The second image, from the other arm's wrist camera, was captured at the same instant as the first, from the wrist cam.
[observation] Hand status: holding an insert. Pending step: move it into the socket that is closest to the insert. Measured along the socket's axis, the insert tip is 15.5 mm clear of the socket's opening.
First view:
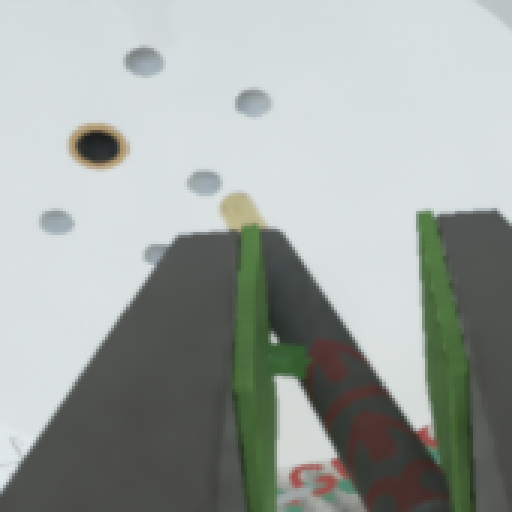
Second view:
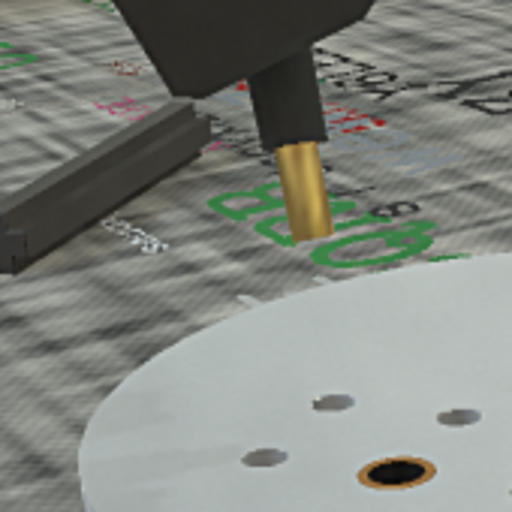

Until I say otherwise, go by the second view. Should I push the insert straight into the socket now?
Not yet. Swing the insert's back end 4.7° right and 19.1° closer to the camera, pivoting on its leading end. Shift the insert 0.2 cm farther from the camera. Then slide it straight in.
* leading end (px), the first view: [235, 206]
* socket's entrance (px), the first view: [253, 104]
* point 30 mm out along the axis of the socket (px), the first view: [259, 311]
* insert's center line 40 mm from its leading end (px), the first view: [399, 482]
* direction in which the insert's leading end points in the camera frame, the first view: [-0.41, -0.60, 0.69]
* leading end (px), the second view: [314, 239]
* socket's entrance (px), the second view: [333, 402]
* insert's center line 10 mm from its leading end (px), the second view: [289, 117]
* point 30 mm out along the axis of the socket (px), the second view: [292, 57]
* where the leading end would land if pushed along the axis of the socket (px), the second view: [334, 411]
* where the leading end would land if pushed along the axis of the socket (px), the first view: [233, 105]
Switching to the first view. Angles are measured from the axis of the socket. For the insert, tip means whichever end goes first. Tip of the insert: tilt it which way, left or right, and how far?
18.6° to the right
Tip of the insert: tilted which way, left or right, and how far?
18.6° to the left
